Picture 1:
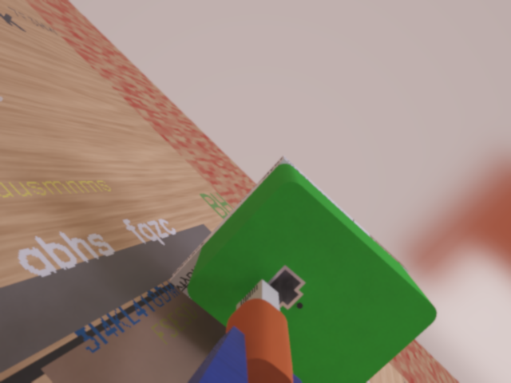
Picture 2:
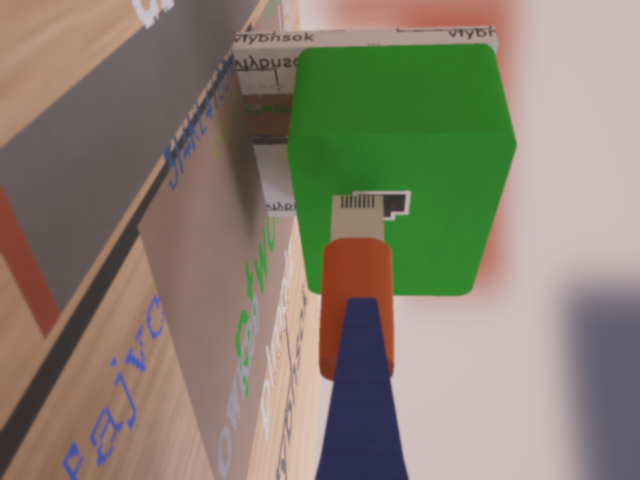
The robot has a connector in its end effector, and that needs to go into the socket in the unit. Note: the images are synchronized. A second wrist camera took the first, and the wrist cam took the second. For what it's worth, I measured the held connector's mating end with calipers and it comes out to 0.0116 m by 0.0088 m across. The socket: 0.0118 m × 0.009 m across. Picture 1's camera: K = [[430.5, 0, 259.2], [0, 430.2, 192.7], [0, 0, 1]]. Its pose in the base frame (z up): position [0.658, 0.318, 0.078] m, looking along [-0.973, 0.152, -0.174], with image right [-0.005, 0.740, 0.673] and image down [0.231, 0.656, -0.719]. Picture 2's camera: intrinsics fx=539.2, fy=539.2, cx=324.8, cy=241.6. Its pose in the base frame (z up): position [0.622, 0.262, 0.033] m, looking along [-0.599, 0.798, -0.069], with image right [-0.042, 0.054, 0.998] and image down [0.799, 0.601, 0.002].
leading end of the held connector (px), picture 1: (257, 298)
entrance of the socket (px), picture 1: (280, 289)
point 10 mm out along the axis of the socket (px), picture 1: (281, 304)
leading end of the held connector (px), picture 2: (357, 203)
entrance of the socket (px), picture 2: (381, 203)
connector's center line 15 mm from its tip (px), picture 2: (357, 255)
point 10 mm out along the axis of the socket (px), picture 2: (382, 235)
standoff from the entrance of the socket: 4 mm
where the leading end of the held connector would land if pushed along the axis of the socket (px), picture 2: (357, 190)
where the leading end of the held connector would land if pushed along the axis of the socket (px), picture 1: (257, 292)
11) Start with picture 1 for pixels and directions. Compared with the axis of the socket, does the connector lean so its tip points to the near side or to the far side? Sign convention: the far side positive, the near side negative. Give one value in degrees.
0
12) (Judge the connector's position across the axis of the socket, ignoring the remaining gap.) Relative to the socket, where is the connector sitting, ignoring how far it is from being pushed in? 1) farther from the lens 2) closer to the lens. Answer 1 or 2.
1
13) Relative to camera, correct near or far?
Near
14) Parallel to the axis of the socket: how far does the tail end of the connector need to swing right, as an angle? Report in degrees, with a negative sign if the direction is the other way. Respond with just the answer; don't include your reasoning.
0
